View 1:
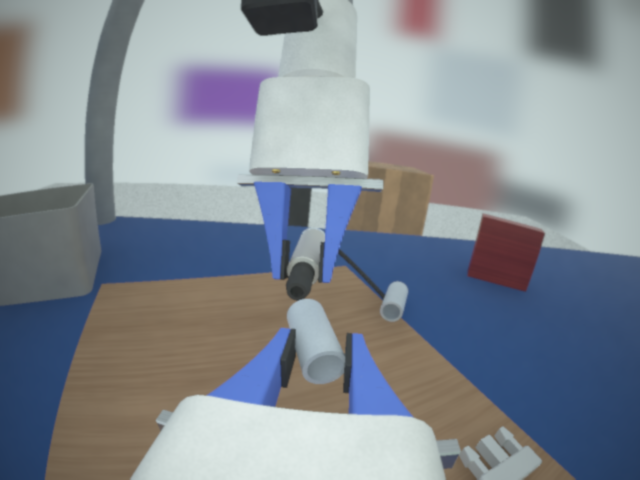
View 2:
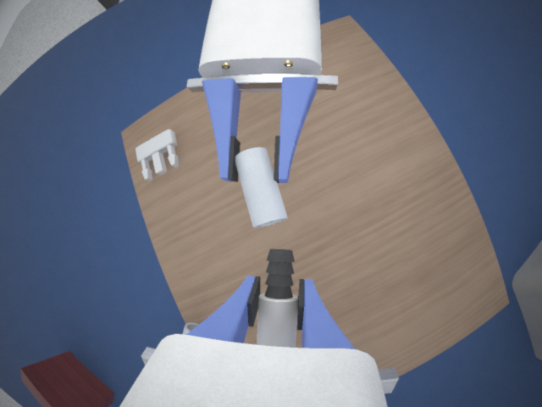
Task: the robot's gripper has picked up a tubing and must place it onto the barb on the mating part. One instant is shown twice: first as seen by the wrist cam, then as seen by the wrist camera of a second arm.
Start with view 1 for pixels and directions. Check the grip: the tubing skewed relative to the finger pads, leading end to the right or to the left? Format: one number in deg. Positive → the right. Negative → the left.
-19
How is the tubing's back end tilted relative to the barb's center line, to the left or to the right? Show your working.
Leading end at (305, 314)
30 mm back along its center line: (319, 353)
If it were straight, that would be at (295, 353)
The difference has a component of 22.9 px to the right
At about 2.36 px/mm, that's 22.9 / 2.36 = 9.7 mm
Its back end leans asin(9.7 / 30) = 19° that way, so its leading end points to the left
Answer: Right
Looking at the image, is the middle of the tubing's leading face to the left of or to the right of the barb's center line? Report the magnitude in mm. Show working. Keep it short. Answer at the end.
Leading end at (305, 314), barb at (296, 291)
Gap along the axis ≈ 13.2 mm
Pushed straight on, it lands at (308, 300)
Its miss has a component of 13.7 px to the right
Scale that way ≈ 1.87 px/mm
Offset = 13.7 / 1.87 = 7.3 mm
Answer: Right, 7.3 mm
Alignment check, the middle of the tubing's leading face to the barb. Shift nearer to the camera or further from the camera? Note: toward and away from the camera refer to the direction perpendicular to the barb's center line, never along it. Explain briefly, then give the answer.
View 1: leading end at (305, 314), barb at (296, 291)
View 2: leading end at (270, 223), barb at (281, 249)
Let g be the gap along the axis, d the offset away from view 1's camera, and s the offset to the right in view 1
s ≈ 7.3 mm
In view 1 it looks 9.5 mm out along the axis: 0.52 g + 0.85 d - 0.04 s = 9.5
In view 2 it looks 13.4 mm out along the axis: 1.0 g + 0.04 d + 0.01 s = 13.4
Solving: g = 13.2 mm, d = 3.5 mm
Answer: Nearer
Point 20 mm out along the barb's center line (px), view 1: (290, 312)
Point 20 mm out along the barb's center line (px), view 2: (282, 210)
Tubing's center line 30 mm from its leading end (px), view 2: (255, 170)
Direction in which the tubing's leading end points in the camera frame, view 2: [0.28, 0.95, -0.15]
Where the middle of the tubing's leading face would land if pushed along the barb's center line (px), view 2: (269, 248)
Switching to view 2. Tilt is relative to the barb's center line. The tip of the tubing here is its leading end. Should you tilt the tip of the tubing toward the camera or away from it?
away
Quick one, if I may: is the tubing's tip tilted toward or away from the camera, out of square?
Toward
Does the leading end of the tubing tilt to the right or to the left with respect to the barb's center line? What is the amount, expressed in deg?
Right, 19°
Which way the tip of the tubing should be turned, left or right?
It should be turned to the left.
